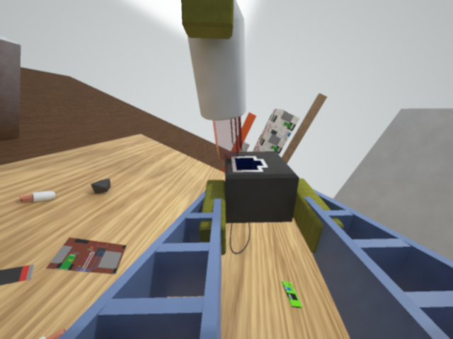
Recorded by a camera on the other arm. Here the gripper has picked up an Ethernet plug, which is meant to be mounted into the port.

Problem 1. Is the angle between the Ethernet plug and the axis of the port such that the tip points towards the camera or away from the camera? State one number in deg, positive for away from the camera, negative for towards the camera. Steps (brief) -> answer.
If it were straight, the Ethernet plug would be seen about 73° from end-on
It's seen about 60° from end-on
Its rear end leans 73 - 60 = 13° towards the camera, so its tip points away from the camera
Answer: 13
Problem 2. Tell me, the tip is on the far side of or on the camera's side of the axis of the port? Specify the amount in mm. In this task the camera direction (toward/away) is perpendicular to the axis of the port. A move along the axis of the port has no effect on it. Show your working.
Tip at x=226, y=151, port at x=245, y=163
Gap along the axis ≈ 2.3 mm
Pushed straight in, it lands at x=226, y=157
Its miss has a component of 6.3 px away from the camera
Scale that way ≈ 0.95 px/mm
Offset = 6.3 / 0.95 = 6.6 mm
Answer: 6.6 mm to the far side
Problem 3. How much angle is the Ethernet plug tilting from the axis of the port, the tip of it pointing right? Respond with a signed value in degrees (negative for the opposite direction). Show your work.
Tip at x=226, y=151
30 mm back along its center line: x=217, y=57
If it were straight, that would be at x=225, y=58
The difference has a component of 6.2 px left
At about 3.39 px/mm, that's 6.2 / 3.39 = 1.8 mm
Its rear end leans asin(1.8 / 30) = 3° that way, so its tip points right
Answer: 3
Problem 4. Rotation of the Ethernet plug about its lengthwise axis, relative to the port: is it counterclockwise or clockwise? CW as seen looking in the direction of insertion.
Counterclockwise
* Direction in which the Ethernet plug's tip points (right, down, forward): [0.08, 0.81, 0.58]
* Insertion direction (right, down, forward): [0.01, 0.92, 0.39]
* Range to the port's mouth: 6.2 cm
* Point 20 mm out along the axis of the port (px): x=247, y=101
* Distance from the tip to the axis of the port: 9.6 mm
